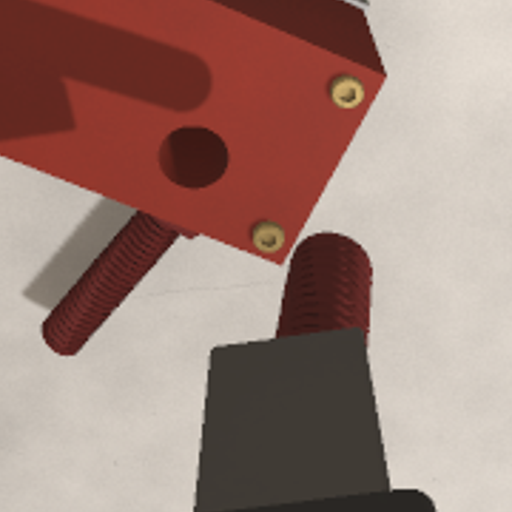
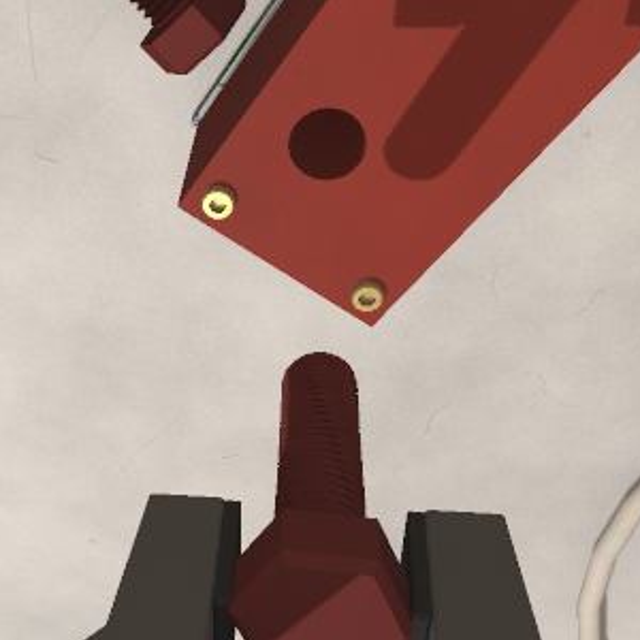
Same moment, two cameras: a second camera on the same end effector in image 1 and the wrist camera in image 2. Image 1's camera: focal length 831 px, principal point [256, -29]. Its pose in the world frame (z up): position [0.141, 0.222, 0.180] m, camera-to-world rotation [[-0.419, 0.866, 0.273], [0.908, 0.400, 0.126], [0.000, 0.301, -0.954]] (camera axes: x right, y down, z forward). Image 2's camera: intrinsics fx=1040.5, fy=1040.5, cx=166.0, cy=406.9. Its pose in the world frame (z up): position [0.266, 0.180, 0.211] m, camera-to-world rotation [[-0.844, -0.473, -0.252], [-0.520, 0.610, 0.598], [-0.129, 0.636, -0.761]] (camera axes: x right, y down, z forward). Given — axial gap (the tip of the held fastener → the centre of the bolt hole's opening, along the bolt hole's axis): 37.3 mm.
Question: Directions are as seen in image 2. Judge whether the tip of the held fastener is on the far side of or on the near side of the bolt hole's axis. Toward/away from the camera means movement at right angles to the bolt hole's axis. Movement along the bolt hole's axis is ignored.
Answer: Far side
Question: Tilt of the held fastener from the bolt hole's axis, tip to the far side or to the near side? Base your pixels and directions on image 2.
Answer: Far side
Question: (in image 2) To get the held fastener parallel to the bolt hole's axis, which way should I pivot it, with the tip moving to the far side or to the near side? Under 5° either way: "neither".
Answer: Near side
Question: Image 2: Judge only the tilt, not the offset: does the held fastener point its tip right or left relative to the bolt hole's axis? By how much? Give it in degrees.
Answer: 1° left
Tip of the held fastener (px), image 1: [331, 264]
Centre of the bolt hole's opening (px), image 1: [193, 157]
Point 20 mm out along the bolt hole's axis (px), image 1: [184, 219]
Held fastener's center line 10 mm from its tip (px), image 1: [325, 313]
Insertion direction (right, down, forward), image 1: [0.00, -0.30, 0.95]
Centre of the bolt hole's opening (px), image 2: [327, 144]
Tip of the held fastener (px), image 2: [319, 383]
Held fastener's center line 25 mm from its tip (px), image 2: [319, 469]
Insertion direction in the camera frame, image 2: [0.13, -0.64, 0.76]
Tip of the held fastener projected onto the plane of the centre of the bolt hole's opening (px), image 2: [323, 259]
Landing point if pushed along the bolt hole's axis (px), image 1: [314, 137]
